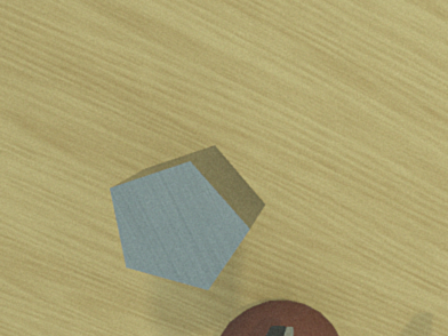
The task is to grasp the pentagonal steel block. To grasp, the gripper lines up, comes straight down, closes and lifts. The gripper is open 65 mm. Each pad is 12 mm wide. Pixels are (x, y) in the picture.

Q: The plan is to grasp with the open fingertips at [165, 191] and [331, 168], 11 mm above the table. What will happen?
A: A finger hits the pentagonal steel block on the way in.
